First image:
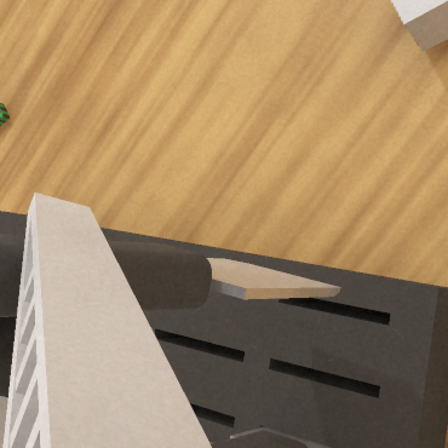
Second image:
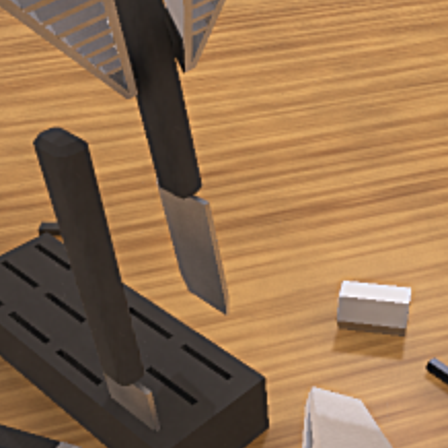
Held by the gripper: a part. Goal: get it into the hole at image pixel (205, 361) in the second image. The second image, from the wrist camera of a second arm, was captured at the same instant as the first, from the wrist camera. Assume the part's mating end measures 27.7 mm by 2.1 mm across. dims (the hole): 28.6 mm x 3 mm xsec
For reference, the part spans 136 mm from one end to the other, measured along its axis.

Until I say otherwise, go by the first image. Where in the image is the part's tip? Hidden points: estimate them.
(292, 276)
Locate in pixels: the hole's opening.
(332, 307)
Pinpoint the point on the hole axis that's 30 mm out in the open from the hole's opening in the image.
(287, 306)
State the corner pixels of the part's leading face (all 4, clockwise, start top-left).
(248, 263), (340, 287), (339, 291), (247, 267)
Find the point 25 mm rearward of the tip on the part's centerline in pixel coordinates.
(239, 276)
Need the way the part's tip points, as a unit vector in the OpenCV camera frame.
[0.68, 0.10, 0.73]
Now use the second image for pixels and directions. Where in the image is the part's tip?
(208, 302)
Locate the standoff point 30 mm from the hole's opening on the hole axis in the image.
(196, 302)
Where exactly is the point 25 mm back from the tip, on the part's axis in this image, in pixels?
(195, 247)
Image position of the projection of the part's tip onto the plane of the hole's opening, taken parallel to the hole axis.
(215, 350)
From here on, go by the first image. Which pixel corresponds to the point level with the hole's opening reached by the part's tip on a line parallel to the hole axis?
(329, 280)
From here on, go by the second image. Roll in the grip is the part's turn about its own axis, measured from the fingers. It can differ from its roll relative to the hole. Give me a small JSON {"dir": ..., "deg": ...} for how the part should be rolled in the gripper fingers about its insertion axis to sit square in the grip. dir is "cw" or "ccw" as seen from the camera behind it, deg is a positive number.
{"dir": "cw", "deg": 21}
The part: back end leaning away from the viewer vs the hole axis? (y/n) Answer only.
yes
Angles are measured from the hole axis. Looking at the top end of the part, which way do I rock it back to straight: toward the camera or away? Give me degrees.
Toward the camera, 2°
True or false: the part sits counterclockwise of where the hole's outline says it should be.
False.
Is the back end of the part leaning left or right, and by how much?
Left, 4°
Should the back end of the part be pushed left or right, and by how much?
Right, 4°
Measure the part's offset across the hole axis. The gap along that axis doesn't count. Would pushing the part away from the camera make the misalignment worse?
Yes
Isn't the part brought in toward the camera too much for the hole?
No
